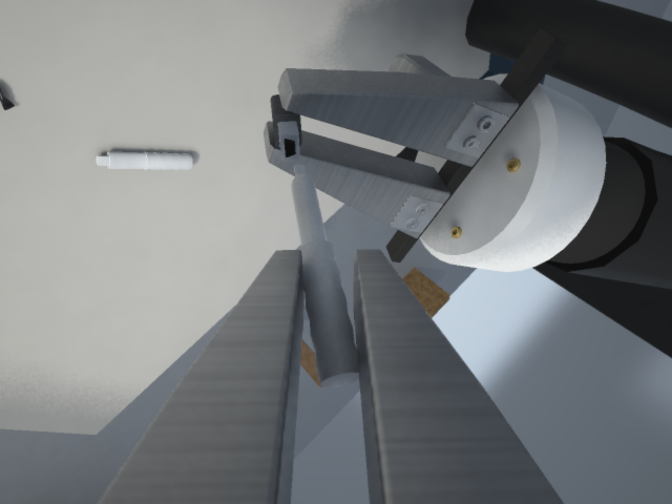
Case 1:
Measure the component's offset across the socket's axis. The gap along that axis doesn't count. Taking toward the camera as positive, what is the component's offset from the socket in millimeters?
-3 mm

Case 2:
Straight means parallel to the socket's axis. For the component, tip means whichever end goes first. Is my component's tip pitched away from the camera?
No.

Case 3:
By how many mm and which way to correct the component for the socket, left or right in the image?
2 mm left

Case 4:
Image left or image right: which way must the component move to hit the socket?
Image left

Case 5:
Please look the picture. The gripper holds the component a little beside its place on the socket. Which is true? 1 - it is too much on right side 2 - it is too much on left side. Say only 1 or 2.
1
